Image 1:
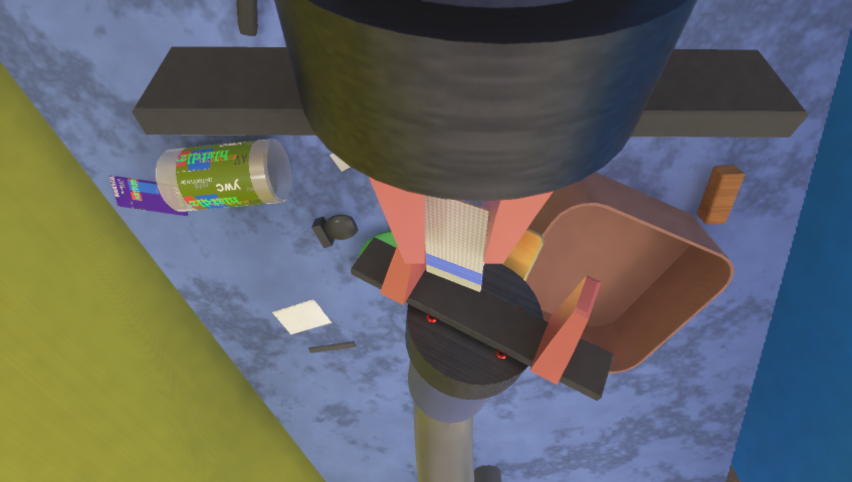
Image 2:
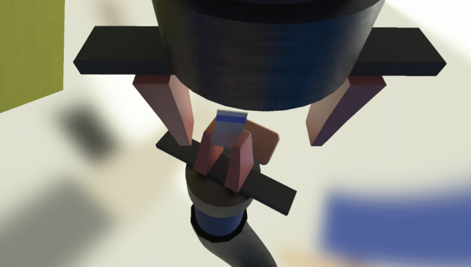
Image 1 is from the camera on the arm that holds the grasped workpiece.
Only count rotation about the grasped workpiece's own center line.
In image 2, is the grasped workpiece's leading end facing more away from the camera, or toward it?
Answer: toward

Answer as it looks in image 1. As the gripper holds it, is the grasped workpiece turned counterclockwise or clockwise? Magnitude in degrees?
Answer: clockwise, 26°
